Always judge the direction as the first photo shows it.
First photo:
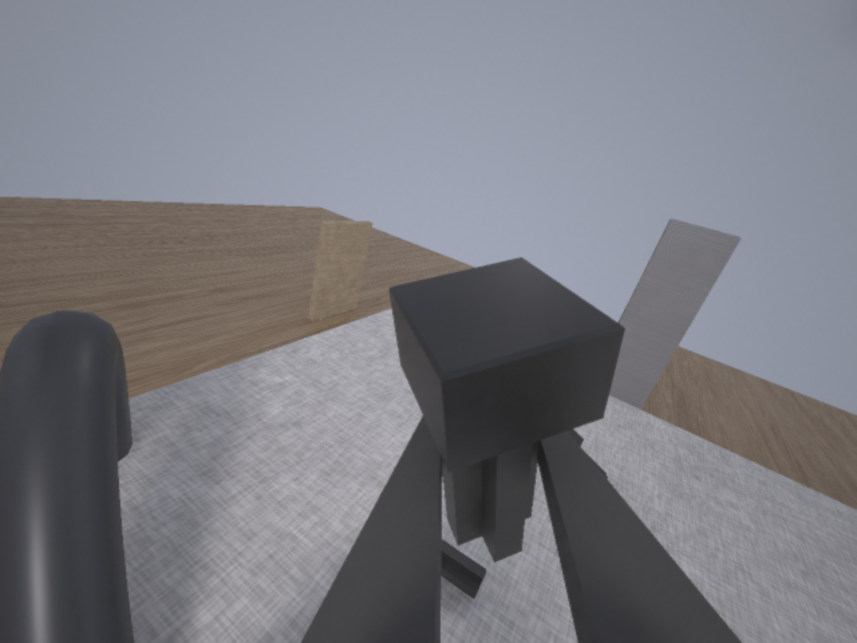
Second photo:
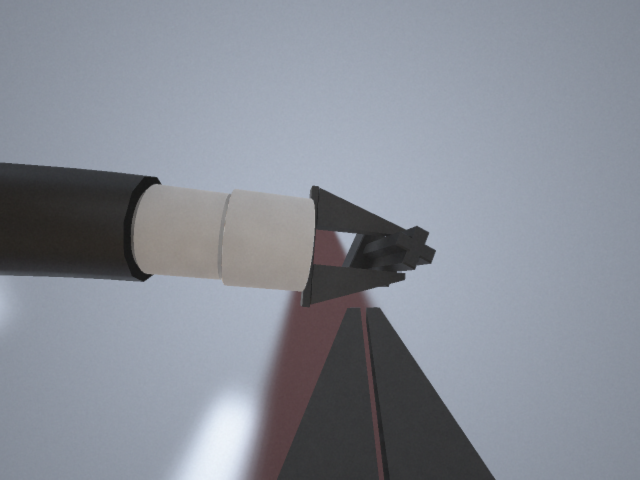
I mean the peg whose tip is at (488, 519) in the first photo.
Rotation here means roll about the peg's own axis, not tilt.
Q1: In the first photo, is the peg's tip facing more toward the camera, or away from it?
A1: Away
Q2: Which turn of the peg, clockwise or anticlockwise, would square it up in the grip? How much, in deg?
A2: Clockwise, 21°
